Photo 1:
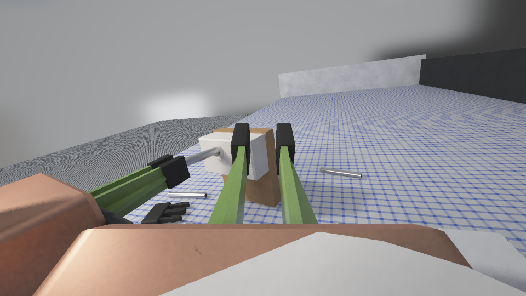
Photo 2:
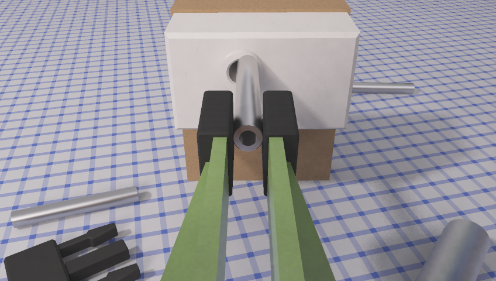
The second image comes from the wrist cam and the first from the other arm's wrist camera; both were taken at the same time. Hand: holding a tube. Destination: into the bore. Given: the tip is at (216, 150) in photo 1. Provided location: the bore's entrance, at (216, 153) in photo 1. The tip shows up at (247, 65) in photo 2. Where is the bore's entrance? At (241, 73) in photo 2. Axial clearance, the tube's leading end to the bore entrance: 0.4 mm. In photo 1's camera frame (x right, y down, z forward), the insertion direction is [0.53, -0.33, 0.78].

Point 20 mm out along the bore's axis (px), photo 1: (201, 160)
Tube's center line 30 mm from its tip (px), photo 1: (193, 159)
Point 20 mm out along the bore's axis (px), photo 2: (241, 97)
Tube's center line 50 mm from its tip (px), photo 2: (247, 128)
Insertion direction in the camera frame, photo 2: [0.00, -0.54, 0.84]
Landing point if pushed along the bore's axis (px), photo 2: (247, 64)
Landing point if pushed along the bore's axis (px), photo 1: (216, 150)

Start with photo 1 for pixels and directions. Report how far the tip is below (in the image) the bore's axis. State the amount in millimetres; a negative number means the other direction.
-2.2

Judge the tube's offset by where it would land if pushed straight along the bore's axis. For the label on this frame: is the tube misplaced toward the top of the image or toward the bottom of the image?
Top

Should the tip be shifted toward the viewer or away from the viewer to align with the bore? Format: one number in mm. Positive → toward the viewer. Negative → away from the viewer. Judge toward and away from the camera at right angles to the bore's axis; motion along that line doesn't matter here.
-3.2

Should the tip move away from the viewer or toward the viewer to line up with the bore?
Away

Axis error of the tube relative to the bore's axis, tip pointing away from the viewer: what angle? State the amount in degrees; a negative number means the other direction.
2

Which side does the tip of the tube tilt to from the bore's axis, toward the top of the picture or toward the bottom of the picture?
Down

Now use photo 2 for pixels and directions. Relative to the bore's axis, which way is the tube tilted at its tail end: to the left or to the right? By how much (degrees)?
0°
